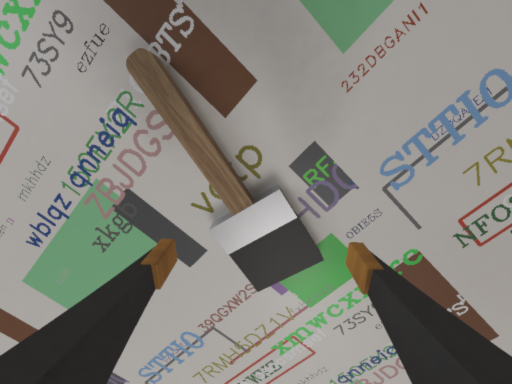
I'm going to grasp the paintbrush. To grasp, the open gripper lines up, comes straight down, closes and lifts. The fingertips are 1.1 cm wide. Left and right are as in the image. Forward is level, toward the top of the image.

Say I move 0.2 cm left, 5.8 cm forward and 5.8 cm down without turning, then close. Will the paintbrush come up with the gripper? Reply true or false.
false

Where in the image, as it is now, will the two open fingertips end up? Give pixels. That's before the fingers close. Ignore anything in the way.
(195, 129) and (323, 129)

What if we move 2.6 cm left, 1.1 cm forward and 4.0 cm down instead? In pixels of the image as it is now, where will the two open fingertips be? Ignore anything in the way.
(159, 202) and (288, 203)

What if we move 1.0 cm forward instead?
(174, 233) and (349, 236)

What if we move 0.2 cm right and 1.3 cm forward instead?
(177, 227) and (354, 230)

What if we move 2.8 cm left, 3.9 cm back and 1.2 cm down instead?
(147, 291) and (286, 294)

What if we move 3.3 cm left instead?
(114, 249) and (281, 252)

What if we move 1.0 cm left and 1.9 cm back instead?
(162, 278) and (323, 282)

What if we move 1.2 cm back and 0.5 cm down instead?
(182, 262) and (340, 266)
